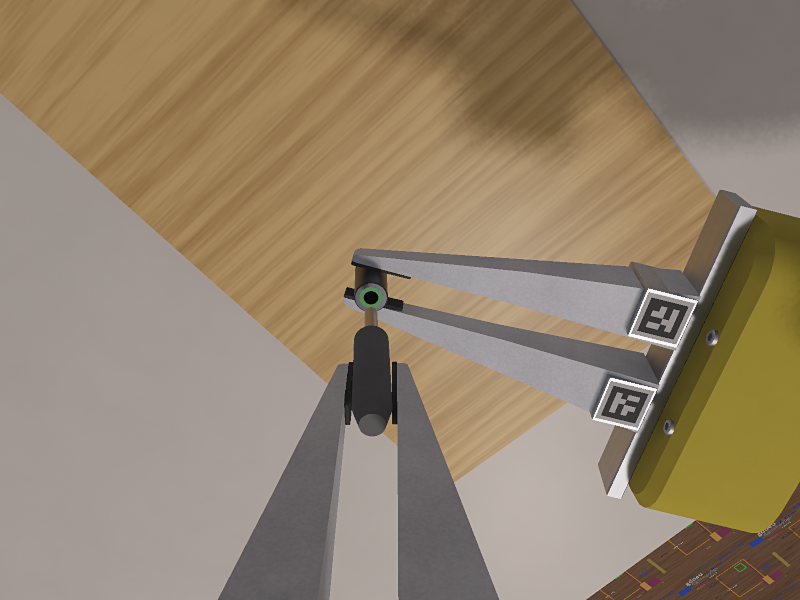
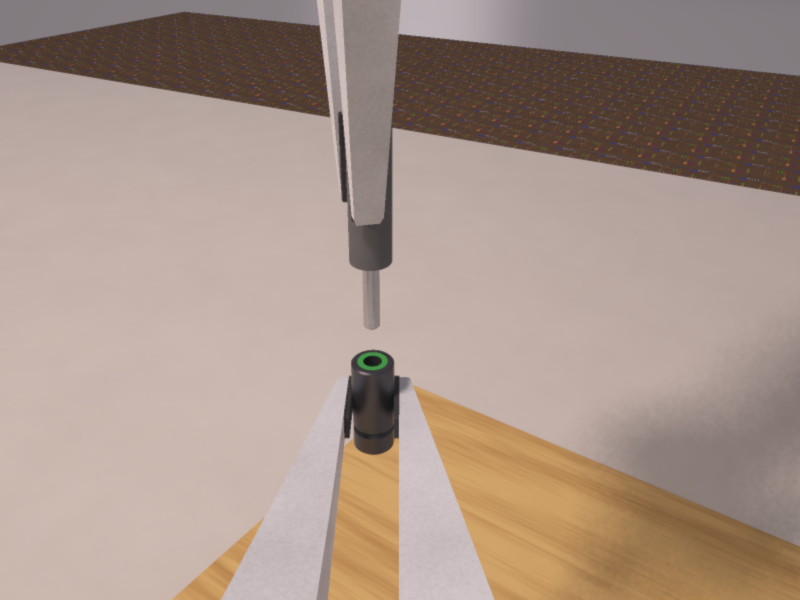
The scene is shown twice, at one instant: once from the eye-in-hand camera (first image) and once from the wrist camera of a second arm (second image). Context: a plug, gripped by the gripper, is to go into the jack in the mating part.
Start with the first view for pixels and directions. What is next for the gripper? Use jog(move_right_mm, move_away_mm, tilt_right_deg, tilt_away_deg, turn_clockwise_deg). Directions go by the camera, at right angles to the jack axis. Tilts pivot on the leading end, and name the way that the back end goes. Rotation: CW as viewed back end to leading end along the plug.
jog(0.1, 0.0, 0, 0, 0)
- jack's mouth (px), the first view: (371, 297)
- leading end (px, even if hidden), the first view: (370, 312)
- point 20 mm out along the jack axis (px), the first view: (371, 327)
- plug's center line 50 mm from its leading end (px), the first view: (372, 405)
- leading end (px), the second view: (371, 326)
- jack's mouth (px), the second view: (372, 361)
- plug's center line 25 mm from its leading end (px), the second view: (370, 232)
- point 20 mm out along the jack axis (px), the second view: (371, 291)
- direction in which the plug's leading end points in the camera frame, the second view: [-0.01, 0.86, 0.52]
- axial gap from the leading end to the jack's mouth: 10 mm
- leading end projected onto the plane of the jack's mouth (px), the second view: (372, 361)
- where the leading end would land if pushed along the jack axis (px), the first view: (370, 297)
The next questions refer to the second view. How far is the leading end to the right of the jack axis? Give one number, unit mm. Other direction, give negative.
0
